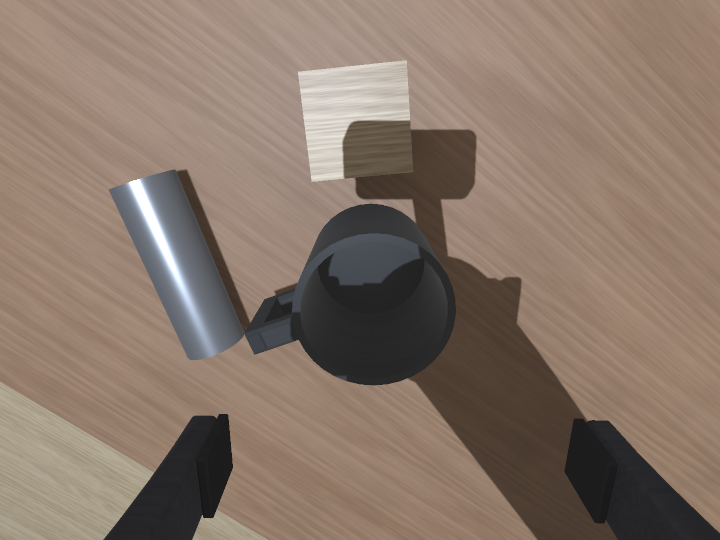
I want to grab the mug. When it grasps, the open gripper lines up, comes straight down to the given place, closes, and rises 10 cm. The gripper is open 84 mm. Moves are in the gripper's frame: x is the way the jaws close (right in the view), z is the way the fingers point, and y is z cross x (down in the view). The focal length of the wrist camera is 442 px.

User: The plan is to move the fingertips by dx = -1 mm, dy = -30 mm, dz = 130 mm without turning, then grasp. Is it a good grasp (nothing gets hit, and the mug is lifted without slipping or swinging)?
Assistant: No.

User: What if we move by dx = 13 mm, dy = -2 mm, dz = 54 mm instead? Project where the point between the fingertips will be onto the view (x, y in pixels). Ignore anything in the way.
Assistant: (423, 338)

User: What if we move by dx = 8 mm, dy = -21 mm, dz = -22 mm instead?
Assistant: (454, 430)
